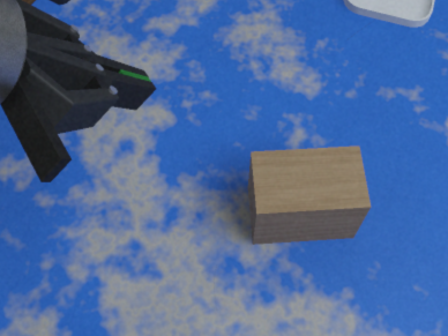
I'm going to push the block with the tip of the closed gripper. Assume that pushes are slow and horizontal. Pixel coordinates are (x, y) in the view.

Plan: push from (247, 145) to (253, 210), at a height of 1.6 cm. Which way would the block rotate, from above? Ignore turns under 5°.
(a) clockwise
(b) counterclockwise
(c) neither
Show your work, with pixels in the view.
In the view, it goes mostly down.
The center of mass is at (304, 196). Projected to the push's height, it's at (301, 205).
The push's line passes left of the center of mass.
Pushing down, left of the center of mass, turns it counterclockwise.
Answer: b
